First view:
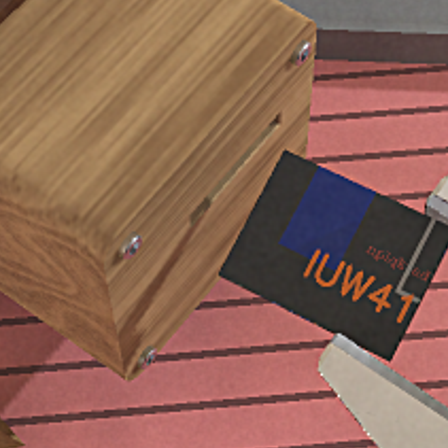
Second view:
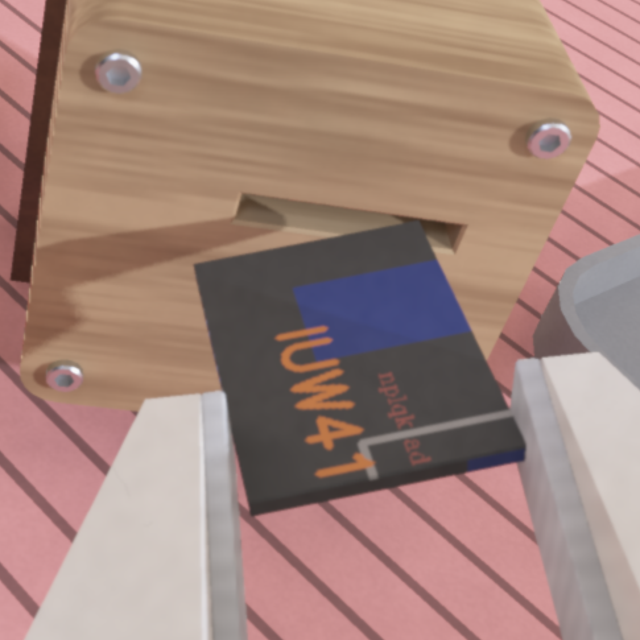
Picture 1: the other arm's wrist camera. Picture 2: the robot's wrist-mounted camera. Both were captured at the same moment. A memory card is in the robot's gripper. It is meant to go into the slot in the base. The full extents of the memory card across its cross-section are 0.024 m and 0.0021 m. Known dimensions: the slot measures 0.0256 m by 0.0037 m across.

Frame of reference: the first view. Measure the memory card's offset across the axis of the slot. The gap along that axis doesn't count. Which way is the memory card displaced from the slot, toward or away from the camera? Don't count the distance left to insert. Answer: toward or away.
toward
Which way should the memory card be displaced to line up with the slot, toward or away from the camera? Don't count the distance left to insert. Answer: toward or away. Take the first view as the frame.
away
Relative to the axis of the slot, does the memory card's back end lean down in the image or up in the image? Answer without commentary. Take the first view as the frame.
Up
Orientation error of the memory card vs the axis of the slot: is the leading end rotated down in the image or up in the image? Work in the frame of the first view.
Down
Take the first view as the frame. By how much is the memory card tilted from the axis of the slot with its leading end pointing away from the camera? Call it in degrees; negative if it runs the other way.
-1
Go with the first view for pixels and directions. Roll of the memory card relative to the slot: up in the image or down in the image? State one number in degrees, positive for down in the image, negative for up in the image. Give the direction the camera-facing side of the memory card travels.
18
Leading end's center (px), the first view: [252, 212]
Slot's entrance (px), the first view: [236, 168]
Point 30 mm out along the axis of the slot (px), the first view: [380, 260]
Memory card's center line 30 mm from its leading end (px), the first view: [412, 290]
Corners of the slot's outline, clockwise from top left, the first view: [280, 113], [279, 124], [191, 226], [191, 215]
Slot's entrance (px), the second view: [349, 224]
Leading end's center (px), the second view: [306, 248]
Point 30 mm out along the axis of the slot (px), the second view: [390, 425]
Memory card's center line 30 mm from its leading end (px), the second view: [383, 464]
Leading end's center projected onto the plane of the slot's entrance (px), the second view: [299, 202]
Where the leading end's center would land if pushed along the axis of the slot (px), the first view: [214, 188]
